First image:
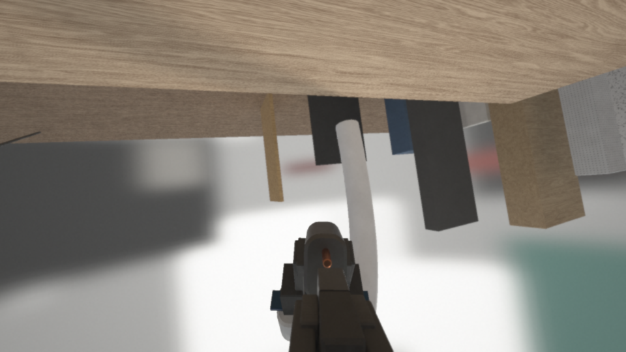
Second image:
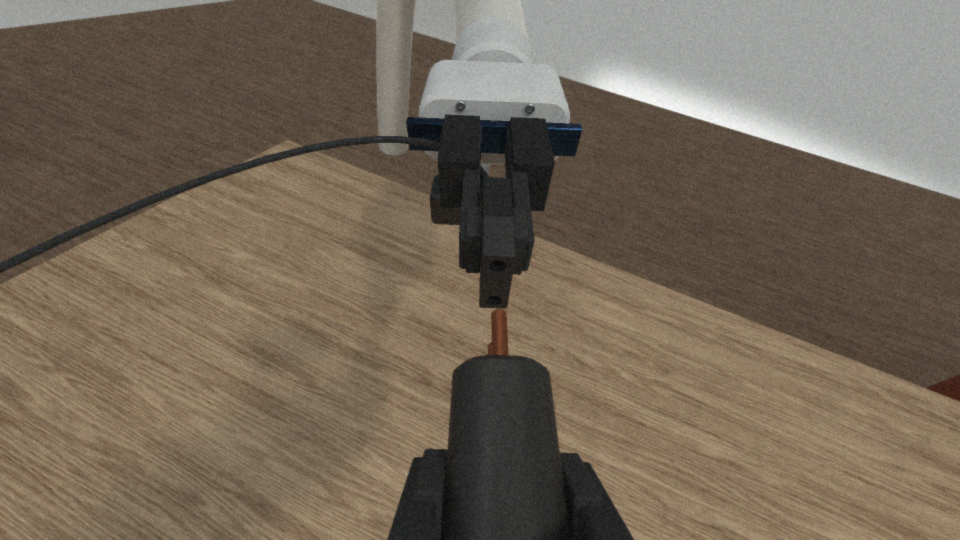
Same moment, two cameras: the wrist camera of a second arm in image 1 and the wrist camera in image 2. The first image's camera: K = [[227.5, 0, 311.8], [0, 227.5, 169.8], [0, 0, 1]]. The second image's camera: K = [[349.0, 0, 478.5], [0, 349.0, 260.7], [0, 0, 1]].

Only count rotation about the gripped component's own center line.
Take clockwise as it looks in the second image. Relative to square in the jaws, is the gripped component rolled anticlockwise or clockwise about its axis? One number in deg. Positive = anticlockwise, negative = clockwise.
0
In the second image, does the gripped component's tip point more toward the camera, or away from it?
away
